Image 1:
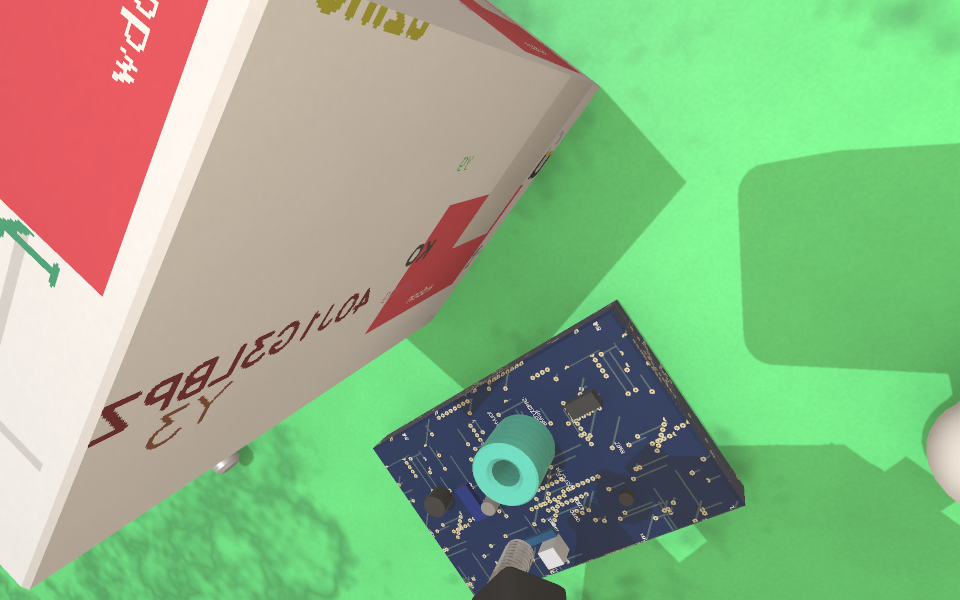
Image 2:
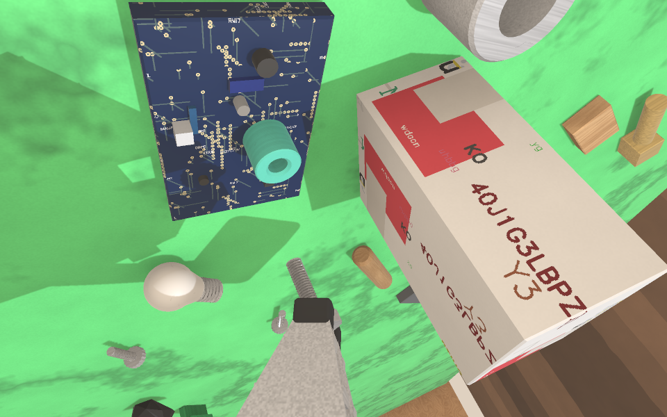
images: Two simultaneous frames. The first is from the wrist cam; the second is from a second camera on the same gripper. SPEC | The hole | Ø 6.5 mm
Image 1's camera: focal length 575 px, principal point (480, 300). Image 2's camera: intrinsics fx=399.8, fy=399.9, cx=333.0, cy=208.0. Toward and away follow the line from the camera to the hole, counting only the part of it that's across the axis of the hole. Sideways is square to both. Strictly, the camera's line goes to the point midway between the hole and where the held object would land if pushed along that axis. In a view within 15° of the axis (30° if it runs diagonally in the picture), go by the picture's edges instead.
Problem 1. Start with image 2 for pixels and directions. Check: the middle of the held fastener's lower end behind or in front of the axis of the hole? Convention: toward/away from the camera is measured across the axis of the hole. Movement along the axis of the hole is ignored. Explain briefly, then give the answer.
Image 2: tip at (293, 261), hole at (279, 167)
Image 1: tip at (520, 551), hole at (504, 475)
Let g be the gap along the axis, d the offset away from image 2's camera, and s the offset to the right in image 2
s ≈ -7.4 mm
In image 2 it looks 27.6 mm out along the axis: 0.77 g + 0.64 d + 0.02 s = 27.6
In image 1 it looks 8.7 mm out along the axis: 0.61 g - 0.78 d - 0.1 s = 8.7
Solving: g = 27.0 mm, d = 10.9 mm
Answer: behind
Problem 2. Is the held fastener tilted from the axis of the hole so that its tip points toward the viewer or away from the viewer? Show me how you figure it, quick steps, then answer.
If it were straight, the held fastener would be seen about 63° from end-on
It's seen about 66° from end-on
Its back end leans 66 - 63 = 3° away from the viewer, so its tip points toward the viewer
Answer: toward
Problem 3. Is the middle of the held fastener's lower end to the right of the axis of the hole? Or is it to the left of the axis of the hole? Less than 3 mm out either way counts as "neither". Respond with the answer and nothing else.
left
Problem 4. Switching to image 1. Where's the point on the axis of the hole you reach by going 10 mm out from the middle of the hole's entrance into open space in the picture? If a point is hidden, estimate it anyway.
(487, 502)
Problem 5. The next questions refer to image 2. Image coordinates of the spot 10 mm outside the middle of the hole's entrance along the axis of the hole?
(289, 191)
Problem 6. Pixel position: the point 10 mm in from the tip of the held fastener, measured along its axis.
(305, 290)
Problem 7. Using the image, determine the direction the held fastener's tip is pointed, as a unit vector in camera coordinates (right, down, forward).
[-0.40, -0.78, 0.48]
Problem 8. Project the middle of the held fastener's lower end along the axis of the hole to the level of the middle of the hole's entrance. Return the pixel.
(266, 195)
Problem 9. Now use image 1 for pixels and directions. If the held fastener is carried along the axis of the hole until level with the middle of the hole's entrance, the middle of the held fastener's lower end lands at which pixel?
(560, 466)
